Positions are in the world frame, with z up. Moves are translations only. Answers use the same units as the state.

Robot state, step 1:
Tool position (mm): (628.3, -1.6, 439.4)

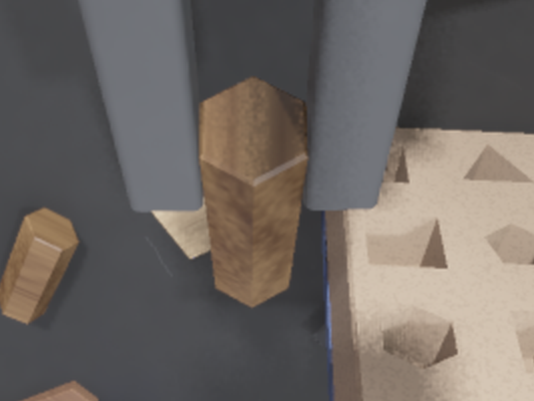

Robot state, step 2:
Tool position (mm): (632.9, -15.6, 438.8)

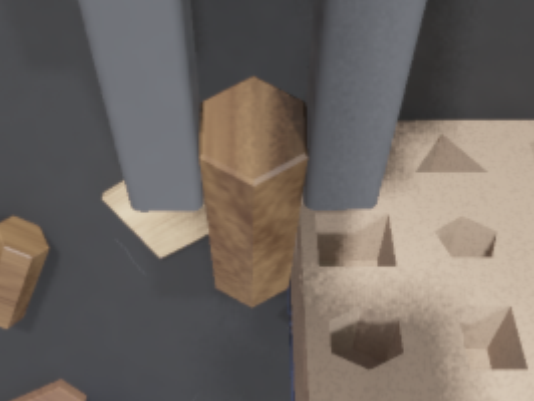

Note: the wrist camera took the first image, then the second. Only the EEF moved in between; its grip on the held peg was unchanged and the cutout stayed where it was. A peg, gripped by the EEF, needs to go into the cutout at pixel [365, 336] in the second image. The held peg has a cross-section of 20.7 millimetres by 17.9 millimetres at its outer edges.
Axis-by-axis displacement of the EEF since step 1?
(4.6, -14.0, -0.6)
